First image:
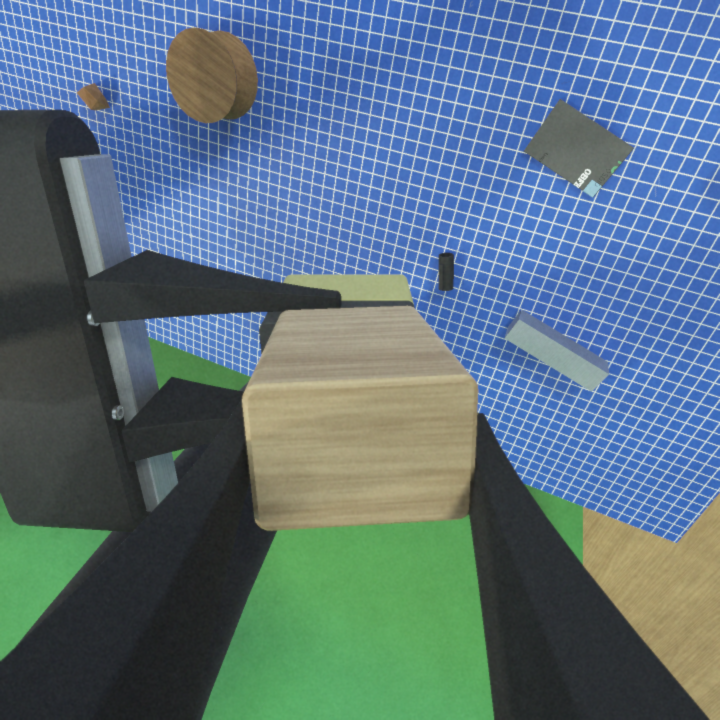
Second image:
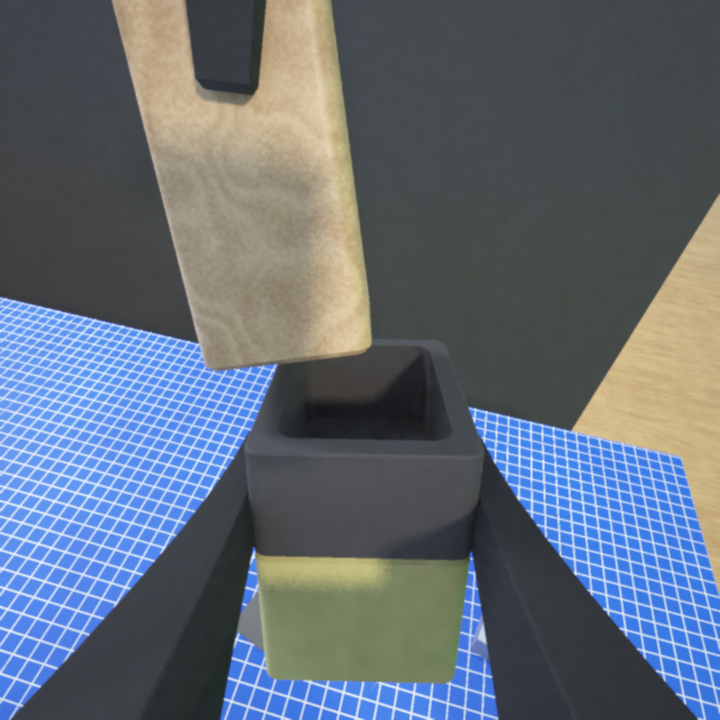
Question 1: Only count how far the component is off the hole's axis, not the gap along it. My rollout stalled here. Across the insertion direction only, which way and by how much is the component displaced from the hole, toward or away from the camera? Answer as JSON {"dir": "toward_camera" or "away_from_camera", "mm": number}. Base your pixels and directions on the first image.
{"dir": "toward_camera", "mm": 12.7}

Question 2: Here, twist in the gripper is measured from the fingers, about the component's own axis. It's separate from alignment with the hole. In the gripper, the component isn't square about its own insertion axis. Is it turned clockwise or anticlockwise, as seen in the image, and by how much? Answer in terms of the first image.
anticlockwise, 4°

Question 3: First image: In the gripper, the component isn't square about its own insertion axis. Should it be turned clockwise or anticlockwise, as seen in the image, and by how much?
clockwise, 4°

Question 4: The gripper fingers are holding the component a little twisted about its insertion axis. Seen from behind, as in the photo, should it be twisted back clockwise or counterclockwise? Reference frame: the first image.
Clockwise

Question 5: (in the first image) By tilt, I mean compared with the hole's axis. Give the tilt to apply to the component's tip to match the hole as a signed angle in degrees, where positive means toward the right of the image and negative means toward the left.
+3°

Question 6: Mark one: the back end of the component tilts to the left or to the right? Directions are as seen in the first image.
right

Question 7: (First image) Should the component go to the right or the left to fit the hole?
It should go to the left.

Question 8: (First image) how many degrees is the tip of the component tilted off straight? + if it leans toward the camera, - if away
-9°

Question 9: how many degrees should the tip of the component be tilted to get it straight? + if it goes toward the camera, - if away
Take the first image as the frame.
+9°

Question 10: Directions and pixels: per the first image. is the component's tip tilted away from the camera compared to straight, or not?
yes
